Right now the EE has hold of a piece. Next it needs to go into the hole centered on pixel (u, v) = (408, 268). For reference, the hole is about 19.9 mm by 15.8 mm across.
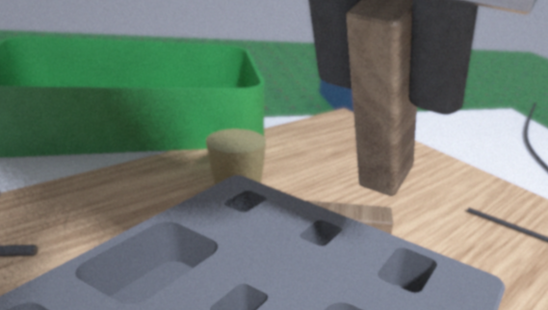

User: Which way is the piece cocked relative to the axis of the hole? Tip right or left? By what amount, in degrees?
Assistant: right, 5°
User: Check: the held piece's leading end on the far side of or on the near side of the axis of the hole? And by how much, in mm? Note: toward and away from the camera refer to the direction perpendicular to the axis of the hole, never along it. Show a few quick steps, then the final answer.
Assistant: Tip at x=386, y=174, hole at x=408, y=268
Gap along the axis ≈ 31.6 mm
Pushed straight in, it lands at x=374, y=254
Its miss has a component of 7.5 px to the far side
Scale that way ≈ 1.87 px/mm
Offset = 7.5 / 1.87 = 4.0 mm
Final answer: far side, 4.0 mm
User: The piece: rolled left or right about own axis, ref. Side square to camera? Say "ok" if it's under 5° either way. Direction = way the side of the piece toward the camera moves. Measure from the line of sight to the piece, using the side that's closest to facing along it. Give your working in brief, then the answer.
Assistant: Across its tip, its midline runs from x=370, y=169 to x=403, y=180
Square to the camera, that would run from x=368, y=174 to x=404, y=174
So it's rolled about 25° left
Final answer: left
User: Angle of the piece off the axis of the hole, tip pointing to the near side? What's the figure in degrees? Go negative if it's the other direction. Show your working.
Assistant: If it were straight, the piece would be seen about 62° from end-on
It's seen about 44° from end-on
Its upper end leans 62 - 44 = 18° to the near side, so its tip points to the far side
Final answer: -18
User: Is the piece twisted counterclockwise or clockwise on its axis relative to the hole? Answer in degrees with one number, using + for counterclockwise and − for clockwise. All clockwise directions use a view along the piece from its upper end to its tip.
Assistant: 2
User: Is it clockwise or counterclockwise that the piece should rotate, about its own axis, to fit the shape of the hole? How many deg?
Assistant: clockwise, 2°
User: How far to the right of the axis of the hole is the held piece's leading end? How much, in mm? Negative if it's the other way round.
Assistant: -12.2
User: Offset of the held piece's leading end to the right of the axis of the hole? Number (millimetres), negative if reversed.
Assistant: -12.2
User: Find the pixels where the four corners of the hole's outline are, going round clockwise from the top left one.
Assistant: x=399, y=245, x=439, y=261, x=418, y=295, x=374, y=276
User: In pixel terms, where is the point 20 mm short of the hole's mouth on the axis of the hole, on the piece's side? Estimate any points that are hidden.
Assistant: x=418, y=219
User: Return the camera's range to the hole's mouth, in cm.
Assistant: 14.7 cm
